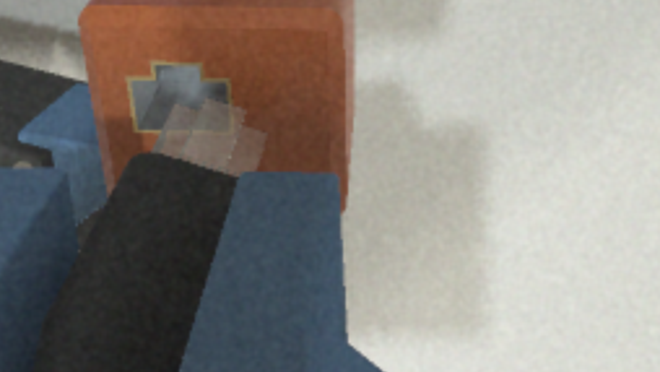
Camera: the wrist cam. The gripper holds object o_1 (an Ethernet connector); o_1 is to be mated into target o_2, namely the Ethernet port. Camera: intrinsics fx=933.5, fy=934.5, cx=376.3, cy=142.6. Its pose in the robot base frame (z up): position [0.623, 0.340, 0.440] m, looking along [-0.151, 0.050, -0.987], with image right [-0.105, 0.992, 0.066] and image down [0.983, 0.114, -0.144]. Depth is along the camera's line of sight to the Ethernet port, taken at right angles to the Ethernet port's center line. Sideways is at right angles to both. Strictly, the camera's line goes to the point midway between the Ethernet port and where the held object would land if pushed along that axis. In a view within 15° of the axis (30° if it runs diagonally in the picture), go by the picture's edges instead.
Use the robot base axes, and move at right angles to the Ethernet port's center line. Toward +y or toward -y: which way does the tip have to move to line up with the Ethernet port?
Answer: -y
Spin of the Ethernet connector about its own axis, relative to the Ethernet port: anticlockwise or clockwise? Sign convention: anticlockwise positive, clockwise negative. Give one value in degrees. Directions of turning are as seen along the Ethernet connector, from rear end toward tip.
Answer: -18.5
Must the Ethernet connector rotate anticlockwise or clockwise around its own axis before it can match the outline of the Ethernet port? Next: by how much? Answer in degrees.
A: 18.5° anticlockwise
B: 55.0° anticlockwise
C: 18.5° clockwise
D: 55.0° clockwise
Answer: A
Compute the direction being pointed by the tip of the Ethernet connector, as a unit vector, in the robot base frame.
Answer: [-0.64, 0.04, -0.77]
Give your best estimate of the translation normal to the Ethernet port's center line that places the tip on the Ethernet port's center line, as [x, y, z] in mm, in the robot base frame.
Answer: [0.1, -5.6, -0.1]
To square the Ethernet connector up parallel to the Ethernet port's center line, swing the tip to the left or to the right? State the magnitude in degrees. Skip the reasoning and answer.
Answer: 1.9° left
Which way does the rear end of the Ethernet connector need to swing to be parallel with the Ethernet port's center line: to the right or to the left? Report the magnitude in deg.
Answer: 1.9° right
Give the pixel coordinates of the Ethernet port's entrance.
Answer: (181, 106)
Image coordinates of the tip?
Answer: (215, 139)
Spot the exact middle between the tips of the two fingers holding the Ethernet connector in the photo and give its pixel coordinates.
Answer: (162, 256)
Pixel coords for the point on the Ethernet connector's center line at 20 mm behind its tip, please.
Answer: (176, 238)
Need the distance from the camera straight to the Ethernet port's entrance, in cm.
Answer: 12.3 cm
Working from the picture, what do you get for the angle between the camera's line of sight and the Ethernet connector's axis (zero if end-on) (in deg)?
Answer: 33.2
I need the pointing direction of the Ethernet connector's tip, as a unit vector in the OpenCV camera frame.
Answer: [0.05, -0.51, 0.86]
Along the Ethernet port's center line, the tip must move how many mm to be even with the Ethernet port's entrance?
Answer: 7.5 mm
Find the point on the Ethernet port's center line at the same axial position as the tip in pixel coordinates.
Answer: (169, 135)
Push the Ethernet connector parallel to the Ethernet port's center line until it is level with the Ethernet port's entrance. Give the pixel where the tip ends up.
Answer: (225, 110)
